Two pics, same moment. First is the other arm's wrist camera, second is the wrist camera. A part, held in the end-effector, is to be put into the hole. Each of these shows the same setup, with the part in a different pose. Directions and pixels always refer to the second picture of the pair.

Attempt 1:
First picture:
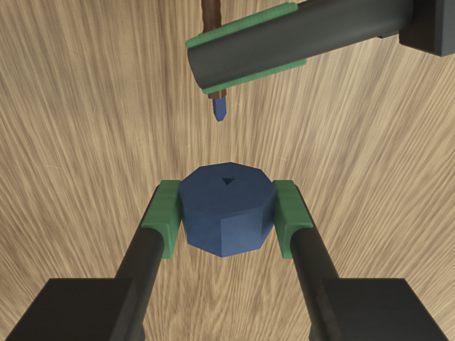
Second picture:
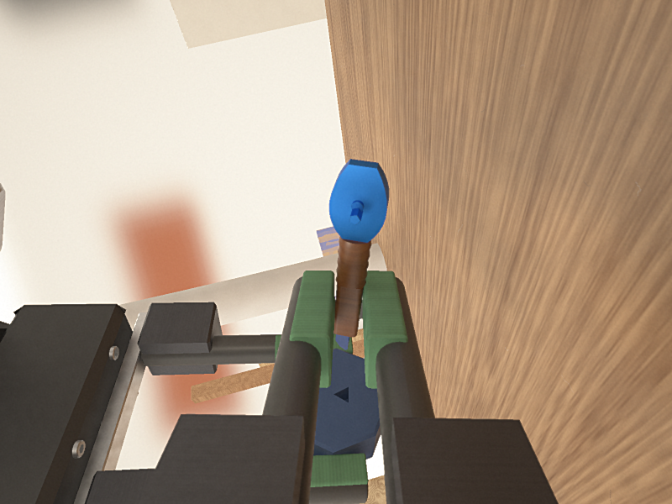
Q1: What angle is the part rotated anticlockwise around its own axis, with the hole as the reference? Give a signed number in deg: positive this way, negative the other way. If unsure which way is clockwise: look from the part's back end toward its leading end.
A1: -9
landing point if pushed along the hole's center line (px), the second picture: [343, 386]

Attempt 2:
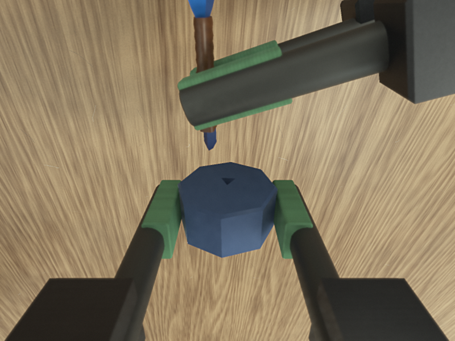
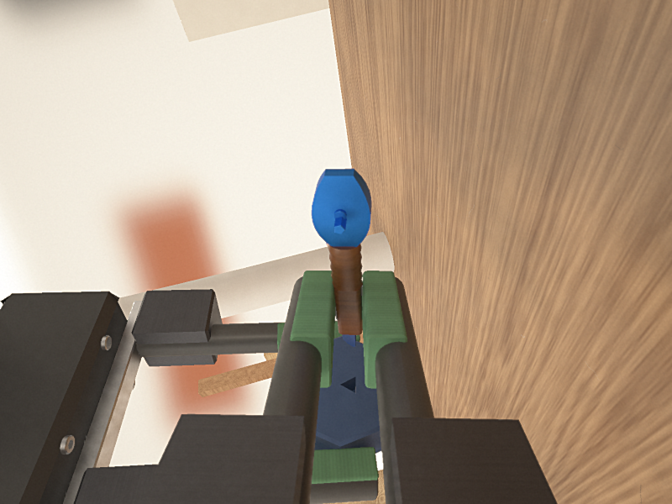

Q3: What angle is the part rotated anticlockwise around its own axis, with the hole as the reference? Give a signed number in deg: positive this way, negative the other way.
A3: -4
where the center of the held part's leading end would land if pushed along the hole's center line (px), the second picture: [351, 366]

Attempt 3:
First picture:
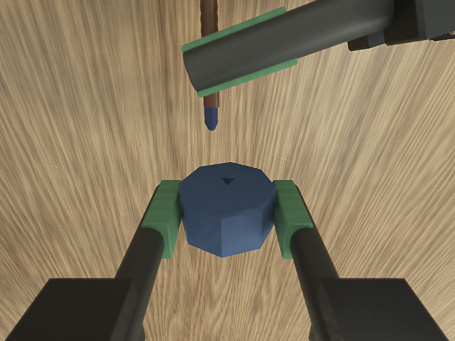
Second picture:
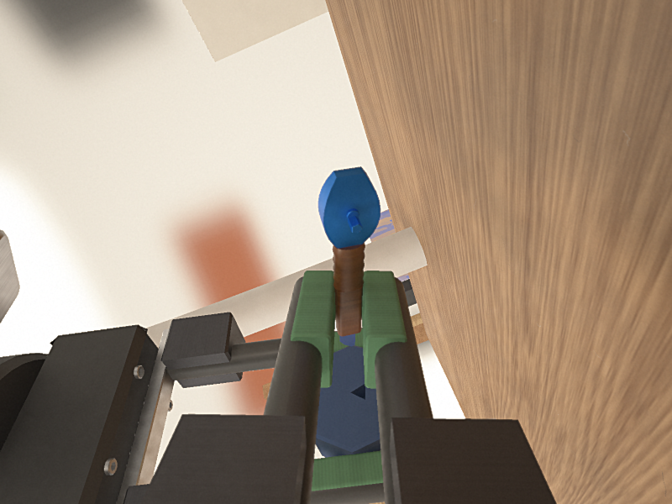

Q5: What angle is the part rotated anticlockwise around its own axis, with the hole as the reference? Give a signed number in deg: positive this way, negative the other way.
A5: 15
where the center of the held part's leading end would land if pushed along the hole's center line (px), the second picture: [358, 376]

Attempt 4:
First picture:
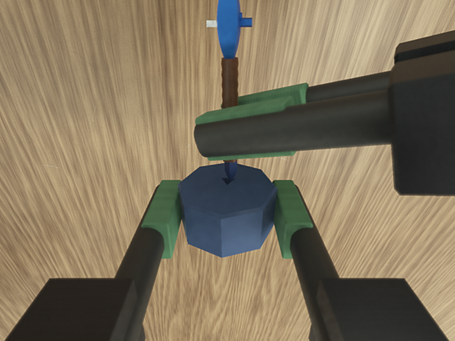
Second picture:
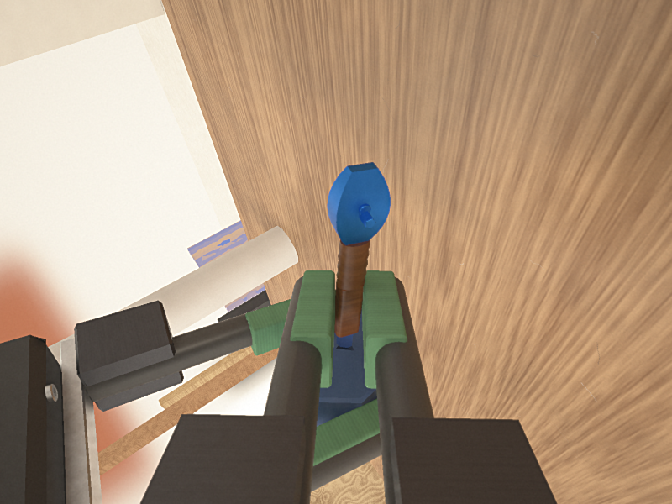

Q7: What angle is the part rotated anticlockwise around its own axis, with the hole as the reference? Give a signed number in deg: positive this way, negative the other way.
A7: -1
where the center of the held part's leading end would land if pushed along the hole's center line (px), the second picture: [344, 348]

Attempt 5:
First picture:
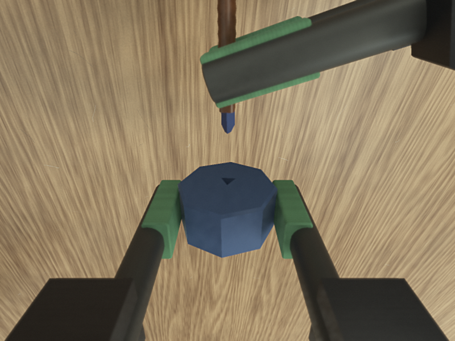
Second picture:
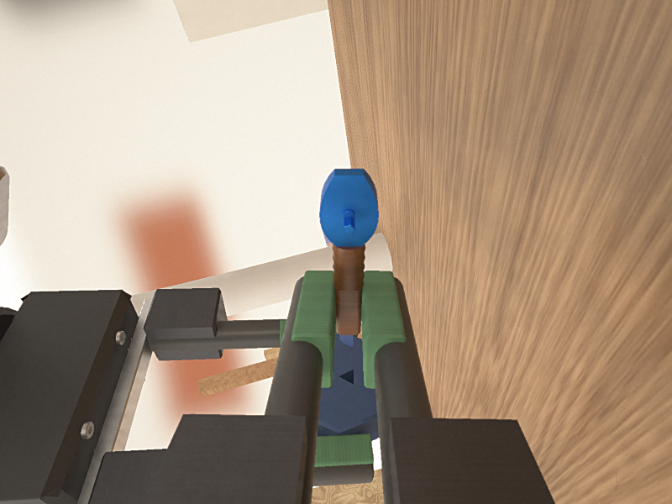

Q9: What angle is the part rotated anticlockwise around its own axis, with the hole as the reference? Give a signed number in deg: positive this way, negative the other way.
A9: 0
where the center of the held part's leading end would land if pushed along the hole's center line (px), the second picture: [348, 376]
